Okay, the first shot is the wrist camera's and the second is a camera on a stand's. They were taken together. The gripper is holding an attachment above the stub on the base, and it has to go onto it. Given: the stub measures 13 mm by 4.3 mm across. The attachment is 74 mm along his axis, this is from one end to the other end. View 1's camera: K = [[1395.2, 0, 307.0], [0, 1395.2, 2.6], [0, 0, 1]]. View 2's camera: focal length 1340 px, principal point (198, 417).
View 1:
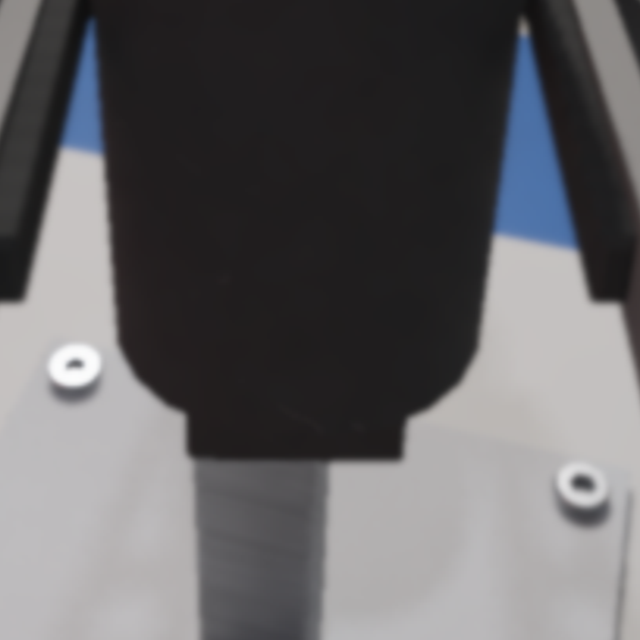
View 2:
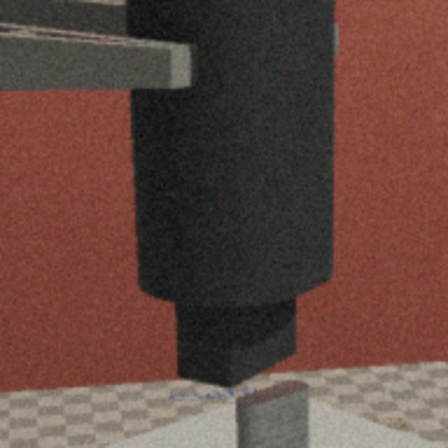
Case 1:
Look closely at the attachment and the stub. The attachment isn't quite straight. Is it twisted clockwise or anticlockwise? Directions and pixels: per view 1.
anticlockwise
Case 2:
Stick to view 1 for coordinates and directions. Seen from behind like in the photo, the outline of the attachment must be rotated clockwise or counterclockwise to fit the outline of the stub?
clockwise
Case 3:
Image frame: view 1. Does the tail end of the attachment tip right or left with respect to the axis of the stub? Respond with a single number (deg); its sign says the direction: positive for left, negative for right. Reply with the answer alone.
0
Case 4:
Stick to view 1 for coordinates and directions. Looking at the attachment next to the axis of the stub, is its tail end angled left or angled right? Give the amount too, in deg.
0°
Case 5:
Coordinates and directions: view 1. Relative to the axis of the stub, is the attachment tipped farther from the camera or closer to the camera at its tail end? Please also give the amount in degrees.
0°
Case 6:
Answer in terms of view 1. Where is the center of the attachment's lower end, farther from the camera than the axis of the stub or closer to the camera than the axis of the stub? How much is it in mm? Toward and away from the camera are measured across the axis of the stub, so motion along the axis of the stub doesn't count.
closer, 4.1 mm
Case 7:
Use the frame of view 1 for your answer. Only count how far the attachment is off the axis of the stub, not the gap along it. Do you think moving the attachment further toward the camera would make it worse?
Yes
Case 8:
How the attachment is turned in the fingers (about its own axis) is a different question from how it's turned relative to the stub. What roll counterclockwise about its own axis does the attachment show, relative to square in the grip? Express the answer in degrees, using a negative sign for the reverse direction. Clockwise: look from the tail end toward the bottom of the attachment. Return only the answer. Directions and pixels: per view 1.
0
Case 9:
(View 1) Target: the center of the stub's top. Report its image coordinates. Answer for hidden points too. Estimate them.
(261, 413)
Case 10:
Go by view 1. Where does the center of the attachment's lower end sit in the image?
(295, 417)
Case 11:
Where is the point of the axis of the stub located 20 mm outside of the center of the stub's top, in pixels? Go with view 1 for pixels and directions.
(262, 252)
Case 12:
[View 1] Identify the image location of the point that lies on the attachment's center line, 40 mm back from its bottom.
(305, 40)
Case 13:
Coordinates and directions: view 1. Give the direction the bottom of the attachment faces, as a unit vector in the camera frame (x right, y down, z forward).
[-0.02, 0.83, 0.56]
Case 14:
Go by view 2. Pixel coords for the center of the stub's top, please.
(273, 392)
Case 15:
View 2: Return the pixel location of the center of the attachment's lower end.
(238, 365)
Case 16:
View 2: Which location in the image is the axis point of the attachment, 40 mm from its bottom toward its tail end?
(233, 89)
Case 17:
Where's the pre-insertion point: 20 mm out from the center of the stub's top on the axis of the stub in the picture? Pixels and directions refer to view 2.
(271, 261)
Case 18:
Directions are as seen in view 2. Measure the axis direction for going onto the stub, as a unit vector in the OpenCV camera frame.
[0.03, 0.93, 0.37]
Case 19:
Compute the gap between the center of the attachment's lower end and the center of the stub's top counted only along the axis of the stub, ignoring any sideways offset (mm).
4.4 mm
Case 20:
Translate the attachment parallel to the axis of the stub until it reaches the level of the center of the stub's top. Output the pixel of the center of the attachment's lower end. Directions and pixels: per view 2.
(239, 393)
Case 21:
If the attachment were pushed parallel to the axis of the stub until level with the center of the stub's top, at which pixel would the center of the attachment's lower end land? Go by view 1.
(294, 450)
